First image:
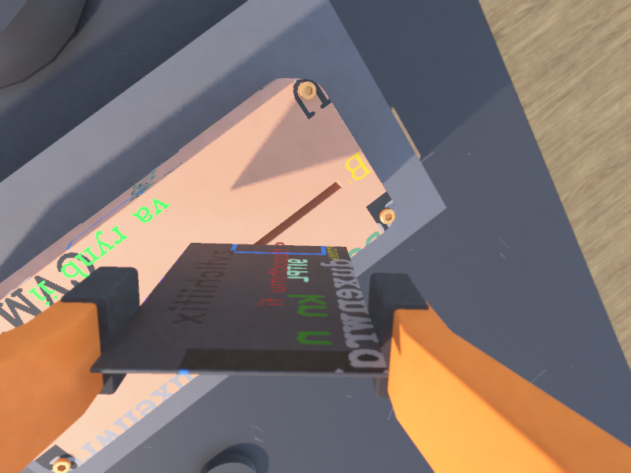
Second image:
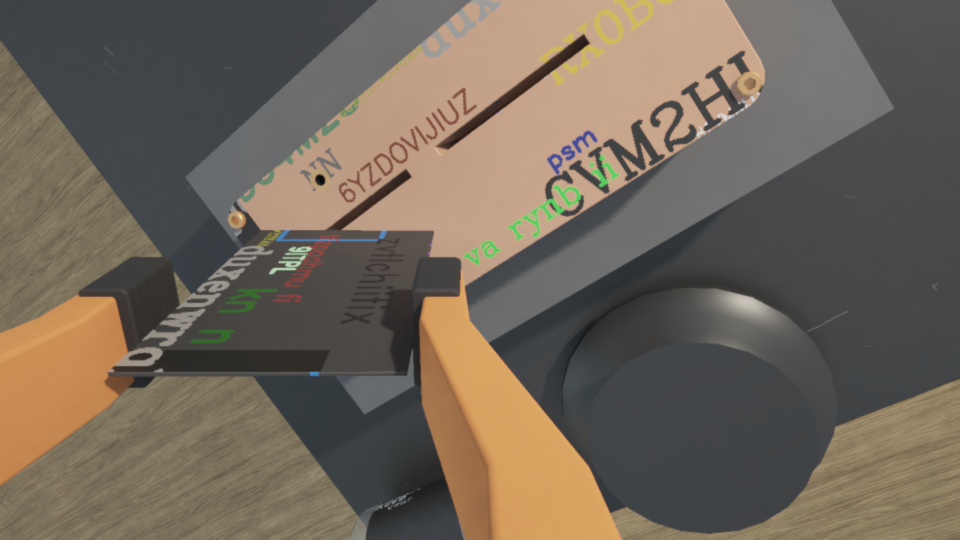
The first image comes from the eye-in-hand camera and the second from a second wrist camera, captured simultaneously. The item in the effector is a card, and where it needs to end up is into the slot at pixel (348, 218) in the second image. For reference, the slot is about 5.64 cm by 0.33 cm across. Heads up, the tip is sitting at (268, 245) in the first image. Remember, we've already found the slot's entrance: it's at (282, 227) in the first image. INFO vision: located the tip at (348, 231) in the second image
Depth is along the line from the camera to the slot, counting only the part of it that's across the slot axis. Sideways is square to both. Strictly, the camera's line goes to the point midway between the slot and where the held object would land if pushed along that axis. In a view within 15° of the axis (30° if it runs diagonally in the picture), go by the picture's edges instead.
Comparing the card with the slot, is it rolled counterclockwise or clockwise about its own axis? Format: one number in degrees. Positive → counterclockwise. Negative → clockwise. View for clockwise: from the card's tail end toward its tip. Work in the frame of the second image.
-37
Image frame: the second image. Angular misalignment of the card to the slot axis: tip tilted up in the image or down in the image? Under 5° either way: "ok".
up
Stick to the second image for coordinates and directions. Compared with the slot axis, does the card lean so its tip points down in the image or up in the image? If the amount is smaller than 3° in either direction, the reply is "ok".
up
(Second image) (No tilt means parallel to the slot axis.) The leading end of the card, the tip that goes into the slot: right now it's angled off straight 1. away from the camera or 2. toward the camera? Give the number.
1
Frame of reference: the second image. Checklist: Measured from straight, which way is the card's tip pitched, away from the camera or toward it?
The tip is pitched 12° away from the camera.
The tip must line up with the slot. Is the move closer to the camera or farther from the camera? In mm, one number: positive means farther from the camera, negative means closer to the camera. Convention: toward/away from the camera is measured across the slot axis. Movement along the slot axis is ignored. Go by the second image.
8
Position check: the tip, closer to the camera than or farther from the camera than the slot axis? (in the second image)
closer
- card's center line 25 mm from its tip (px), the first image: (264, 268)
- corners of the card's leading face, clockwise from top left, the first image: (194, 242), (342, 246), (342, 248), (195, 245)
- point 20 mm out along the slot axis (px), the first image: (294, 243)
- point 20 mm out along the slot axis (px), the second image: (320, 232)
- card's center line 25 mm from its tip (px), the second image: (330, 258)
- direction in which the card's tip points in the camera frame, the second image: [-0.01, -0.36, 0.93]
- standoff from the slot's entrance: 19 mm
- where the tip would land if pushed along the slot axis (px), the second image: (372, 218)
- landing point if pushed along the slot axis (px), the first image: (259, 230)
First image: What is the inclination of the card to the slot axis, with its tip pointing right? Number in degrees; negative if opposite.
15
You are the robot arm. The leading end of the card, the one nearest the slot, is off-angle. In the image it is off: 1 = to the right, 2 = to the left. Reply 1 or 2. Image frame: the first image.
1
